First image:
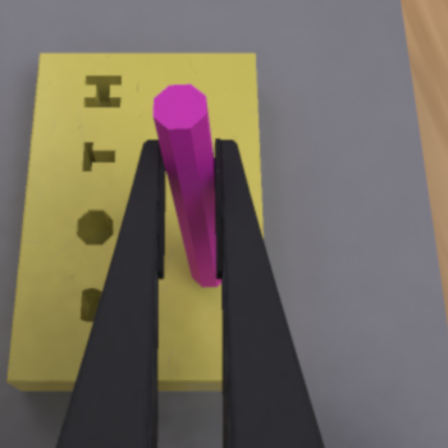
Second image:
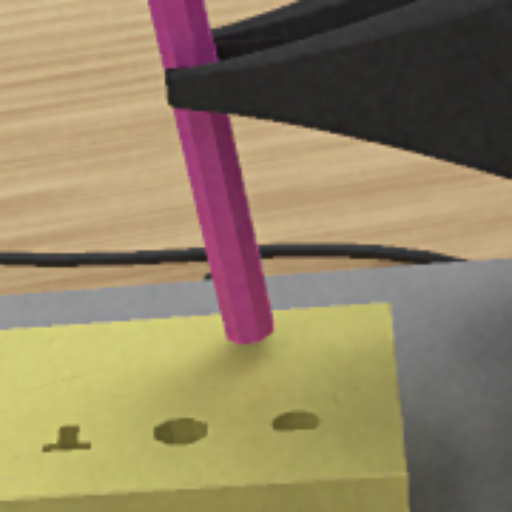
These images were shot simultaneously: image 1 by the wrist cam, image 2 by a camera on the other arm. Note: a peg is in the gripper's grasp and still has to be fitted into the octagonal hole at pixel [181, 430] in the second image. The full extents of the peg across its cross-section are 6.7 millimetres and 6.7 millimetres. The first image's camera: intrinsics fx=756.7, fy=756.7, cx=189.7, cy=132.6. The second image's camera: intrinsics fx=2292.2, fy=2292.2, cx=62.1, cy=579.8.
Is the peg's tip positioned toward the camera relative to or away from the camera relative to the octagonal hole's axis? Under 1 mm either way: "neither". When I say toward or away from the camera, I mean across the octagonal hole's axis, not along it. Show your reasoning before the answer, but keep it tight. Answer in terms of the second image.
The second image: tip at (250, 330), octagonal hole at (181, 430)
The first image: tip at (209, 270), octagonal hole at (95, 227)
Let g be the gap along the axis, d the offset away from the second image's camera, and s the offset to the right in the second image
s ≈ 10.5 mm
In the second image it looks 12.7 mm out along the axis: 0.87 g + 0.5 d - 0.01 s = 12.7
In the first image it looks 17.1 mm across the axis (right is positive): 0.95 d - 0.31 s = 17.1
Solving: g = 2.4 mm, d = 21.4 mm
So: Away
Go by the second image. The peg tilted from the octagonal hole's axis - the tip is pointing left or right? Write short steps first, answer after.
Tip at (250, 330)
30 mm back along its center line: (207, 139)
If it were straight, that would be at (233, 126)
The difference has a component of 27.8 px left
At about 7.7 px/mm, that's 27.8 / 7.7 = 3.6 mm
Its top leans asin(3.6 / 30) = 7° that way, so its tip points right
So: Right
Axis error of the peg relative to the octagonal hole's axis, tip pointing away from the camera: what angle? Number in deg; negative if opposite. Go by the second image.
5
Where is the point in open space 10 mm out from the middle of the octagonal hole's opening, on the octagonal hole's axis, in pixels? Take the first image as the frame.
(88, 210)
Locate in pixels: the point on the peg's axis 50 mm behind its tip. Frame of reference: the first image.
(183, 125)
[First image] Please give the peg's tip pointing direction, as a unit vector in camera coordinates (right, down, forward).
[0.09, 0.53, 0.84]
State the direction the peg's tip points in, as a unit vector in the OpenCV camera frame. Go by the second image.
[0.24, 0.76, 0.60]
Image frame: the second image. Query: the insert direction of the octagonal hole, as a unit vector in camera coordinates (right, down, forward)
[0.12, 0.83, 0.55]
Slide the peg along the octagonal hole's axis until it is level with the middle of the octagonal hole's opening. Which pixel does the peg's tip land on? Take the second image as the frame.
(251, 346)
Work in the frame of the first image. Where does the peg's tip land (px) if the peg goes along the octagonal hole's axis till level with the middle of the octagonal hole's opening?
(209, 273)
